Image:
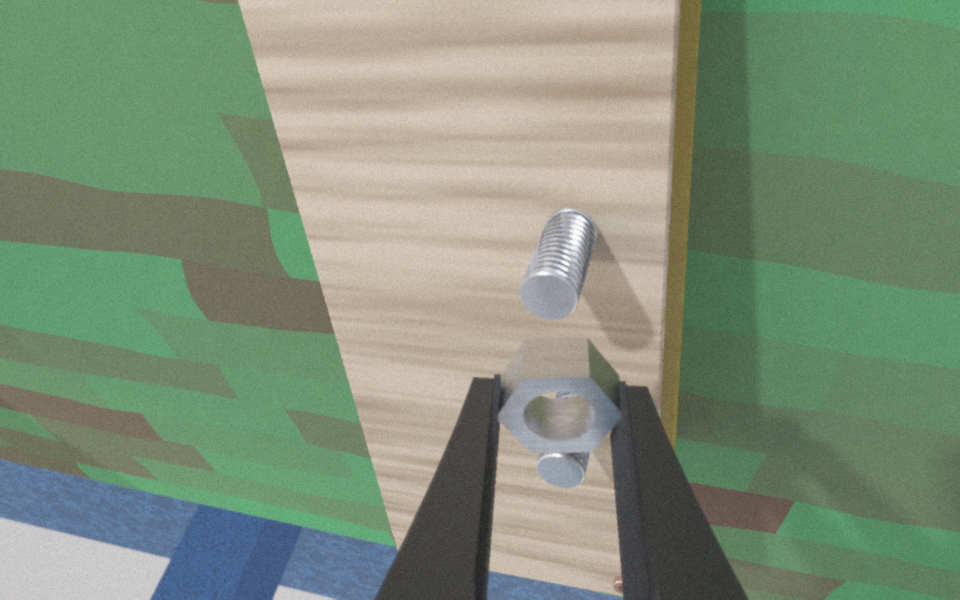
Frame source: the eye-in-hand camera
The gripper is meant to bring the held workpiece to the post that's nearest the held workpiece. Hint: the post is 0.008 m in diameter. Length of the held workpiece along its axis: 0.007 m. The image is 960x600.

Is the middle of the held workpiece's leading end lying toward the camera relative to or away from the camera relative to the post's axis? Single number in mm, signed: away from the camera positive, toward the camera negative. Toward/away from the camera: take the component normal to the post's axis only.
4.4

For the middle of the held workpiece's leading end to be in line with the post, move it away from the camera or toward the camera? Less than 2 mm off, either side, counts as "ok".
toward

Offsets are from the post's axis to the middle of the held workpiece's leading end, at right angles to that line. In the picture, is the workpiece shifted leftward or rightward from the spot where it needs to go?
It's shifted rightward.

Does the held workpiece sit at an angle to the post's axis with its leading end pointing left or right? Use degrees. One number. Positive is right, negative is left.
-12
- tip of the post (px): [547, 297]
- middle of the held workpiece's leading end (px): [558, 375]
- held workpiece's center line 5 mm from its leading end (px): [558, 405]
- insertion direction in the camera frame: [0.27, -0.57, 0.77]
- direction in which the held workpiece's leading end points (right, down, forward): [0.07, -0.62, 0.78]
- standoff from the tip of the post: 8.7 mm
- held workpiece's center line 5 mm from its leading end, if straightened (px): [550, 403]
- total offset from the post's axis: 6.1 mm
